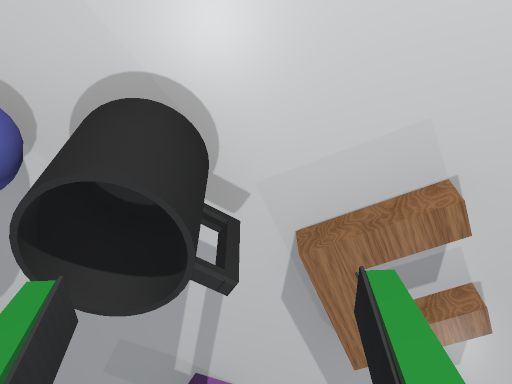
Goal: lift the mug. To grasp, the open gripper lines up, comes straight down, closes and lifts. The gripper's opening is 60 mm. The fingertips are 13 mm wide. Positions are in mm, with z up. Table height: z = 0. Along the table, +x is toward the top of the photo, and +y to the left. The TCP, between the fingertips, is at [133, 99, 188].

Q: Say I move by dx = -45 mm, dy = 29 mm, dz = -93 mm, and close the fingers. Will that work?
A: No
